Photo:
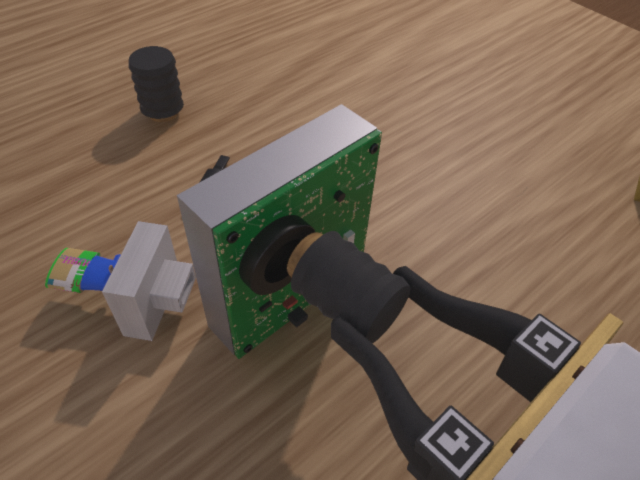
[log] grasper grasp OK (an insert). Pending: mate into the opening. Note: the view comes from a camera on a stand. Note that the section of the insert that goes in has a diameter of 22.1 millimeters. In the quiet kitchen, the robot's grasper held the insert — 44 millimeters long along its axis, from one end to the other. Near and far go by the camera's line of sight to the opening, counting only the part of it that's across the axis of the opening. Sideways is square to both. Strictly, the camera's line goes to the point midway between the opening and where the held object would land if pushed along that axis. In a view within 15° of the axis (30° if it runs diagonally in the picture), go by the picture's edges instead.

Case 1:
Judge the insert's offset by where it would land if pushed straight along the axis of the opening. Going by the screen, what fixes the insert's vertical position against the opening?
Bring it lower
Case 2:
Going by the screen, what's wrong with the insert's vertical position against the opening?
It's high
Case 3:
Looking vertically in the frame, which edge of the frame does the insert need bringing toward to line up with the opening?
The bottom edge
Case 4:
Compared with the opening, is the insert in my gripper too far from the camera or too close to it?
It's too far from the camera.
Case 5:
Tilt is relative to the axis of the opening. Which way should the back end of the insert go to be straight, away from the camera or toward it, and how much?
Toward the camera, 2.5 degrees.
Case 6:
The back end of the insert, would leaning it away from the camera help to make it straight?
No
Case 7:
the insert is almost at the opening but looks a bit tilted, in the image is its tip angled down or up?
its tip is angled down.
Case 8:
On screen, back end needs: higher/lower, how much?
Lower, 4.5°
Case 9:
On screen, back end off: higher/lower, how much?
Higher, 4.5°
